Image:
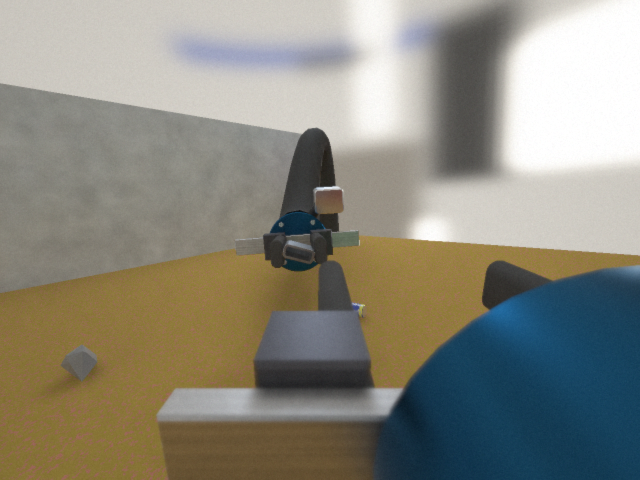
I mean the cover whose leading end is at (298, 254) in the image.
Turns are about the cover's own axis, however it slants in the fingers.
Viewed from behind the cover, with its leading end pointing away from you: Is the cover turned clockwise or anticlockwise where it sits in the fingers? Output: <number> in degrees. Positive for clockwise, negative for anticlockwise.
-19

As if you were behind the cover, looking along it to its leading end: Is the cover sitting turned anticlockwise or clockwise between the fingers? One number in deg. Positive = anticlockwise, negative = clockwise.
19

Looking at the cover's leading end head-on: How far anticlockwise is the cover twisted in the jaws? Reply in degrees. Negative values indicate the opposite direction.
-19

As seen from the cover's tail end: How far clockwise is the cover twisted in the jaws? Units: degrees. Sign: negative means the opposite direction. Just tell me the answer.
-19
